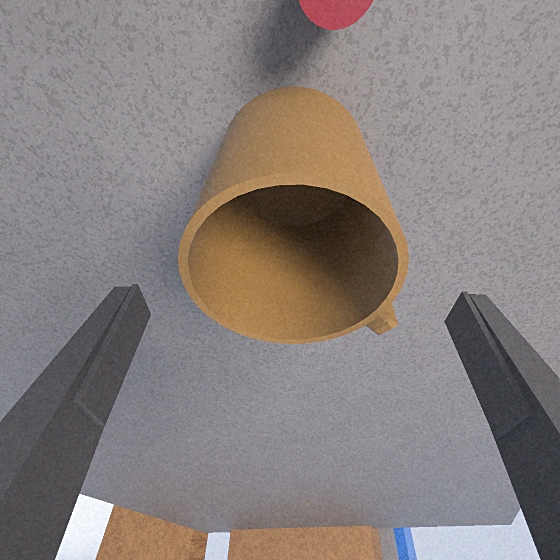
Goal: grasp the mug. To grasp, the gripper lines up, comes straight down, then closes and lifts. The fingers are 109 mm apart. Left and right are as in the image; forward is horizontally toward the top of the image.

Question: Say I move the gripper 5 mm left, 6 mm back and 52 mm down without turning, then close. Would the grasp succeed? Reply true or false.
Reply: true
